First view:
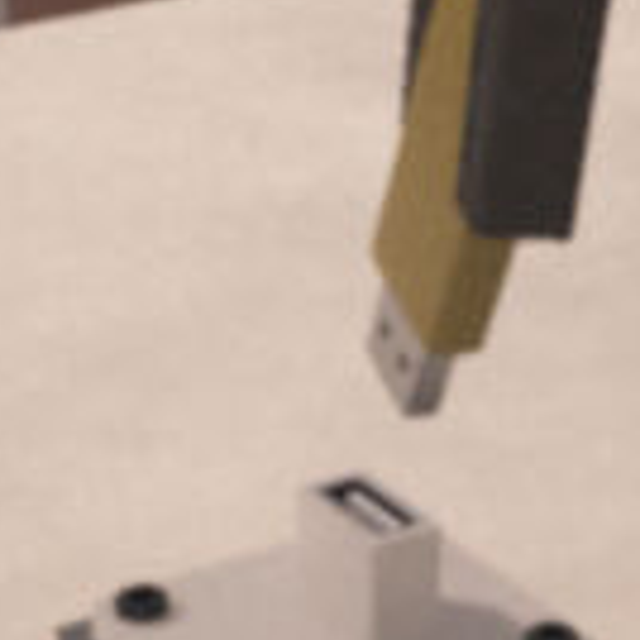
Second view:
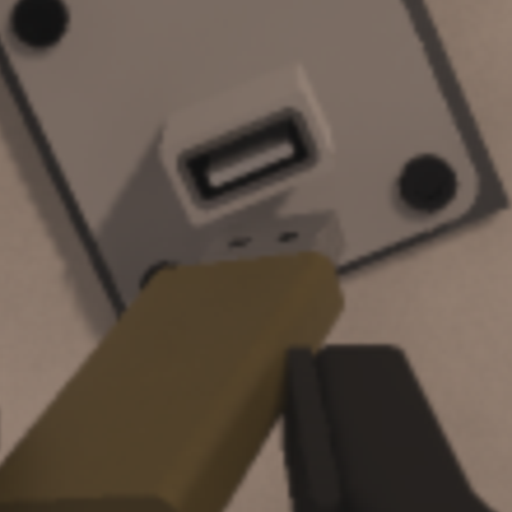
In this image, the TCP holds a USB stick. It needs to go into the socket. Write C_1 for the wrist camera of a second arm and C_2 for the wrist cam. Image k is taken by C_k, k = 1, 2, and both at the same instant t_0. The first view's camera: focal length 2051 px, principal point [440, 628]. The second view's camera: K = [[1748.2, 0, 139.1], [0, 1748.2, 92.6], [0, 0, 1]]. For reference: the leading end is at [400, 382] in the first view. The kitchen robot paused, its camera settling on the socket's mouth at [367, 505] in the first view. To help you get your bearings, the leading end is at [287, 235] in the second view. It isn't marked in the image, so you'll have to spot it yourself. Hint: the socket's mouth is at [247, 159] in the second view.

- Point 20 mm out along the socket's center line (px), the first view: [367, 342]
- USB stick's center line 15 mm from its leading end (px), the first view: [431, 279]
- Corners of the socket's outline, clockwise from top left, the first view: [319, 489], [357, 479], [416, 521], [378, 533]
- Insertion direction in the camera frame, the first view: [-0.02, 0.86, 0.51]
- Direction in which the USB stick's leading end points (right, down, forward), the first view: [-0.23, 0.65, 0.72]
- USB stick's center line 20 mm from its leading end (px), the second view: [220, 331]
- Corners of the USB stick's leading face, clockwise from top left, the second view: [227, 222], [336, 208], [348, 249], [239, 261]
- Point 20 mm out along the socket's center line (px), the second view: [247, 213]
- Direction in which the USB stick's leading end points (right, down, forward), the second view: [0.38, -0.36, 0.85]
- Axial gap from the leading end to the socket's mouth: 13 mm
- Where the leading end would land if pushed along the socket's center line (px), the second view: [284, 198]
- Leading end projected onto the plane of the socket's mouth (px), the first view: [399, 487]
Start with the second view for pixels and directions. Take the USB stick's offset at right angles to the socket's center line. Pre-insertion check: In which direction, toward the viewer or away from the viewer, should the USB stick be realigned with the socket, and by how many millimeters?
Toward the viewer, 5 mm
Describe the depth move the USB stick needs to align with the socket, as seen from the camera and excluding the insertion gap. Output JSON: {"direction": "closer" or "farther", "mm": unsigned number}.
{"direction": "closer", "mm": 5}
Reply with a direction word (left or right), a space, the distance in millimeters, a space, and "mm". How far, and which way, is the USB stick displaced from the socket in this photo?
right 4 mm
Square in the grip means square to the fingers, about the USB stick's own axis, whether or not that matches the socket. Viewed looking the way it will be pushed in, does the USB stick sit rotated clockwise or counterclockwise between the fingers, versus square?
counterclockwise
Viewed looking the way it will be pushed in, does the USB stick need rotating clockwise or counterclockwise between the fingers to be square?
clockwise
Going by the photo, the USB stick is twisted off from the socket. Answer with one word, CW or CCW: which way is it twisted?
CW
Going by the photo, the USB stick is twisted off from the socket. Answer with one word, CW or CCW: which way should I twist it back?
CCW
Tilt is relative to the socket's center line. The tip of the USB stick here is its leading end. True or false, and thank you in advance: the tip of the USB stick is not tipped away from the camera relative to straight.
True
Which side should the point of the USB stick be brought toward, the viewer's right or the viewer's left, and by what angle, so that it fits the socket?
The viewer's left, 19°
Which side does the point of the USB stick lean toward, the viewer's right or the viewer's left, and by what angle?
The viewer's right, 19°
